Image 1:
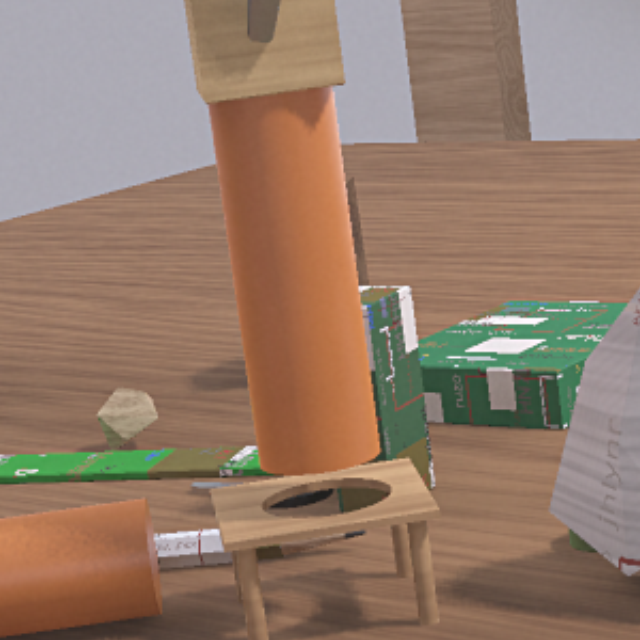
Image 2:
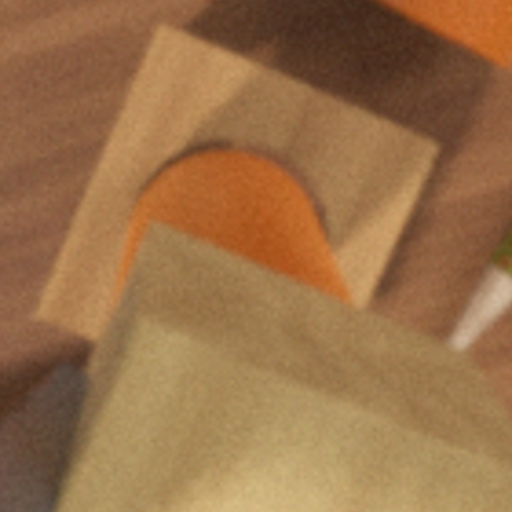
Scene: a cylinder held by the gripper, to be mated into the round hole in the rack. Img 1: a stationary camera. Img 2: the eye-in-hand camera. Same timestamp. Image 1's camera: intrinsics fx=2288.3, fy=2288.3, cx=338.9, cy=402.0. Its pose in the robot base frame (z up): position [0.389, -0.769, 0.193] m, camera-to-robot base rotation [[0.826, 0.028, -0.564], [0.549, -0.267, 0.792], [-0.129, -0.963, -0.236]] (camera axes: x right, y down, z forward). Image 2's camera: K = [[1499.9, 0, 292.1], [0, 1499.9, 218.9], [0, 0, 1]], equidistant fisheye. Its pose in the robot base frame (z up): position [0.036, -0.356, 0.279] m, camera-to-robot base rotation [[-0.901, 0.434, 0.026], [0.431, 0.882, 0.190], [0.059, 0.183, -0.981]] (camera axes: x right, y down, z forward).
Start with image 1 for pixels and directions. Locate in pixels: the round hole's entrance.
x=326, y=497
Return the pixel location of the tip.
x=320, y=457
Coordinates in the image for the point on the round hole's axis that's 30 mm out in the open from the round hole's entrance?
x=311, y=385
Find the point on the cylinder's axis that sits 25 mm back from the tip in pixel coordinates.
x=307, y=363
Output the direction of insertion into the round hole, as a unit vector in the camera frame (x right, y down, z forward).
[0.13, 0.96, 0.24]
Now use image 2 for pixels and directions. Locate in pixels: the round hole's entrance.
x=228, y=238
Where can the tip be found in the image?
x=223, y=246
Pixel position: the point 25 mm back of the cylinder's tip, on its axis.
x=226, y=281
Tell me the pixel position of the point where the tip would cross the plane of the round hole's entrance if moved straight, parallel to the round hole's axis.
x=222, y=233
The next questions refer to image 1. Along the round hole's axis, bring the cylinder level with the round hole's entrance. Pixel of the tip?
x=325, y=499
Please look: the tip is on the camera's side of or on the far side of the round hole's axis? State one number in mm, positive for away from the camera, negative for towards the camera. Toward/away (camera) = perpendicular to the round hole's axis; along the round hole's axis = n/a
-1.3
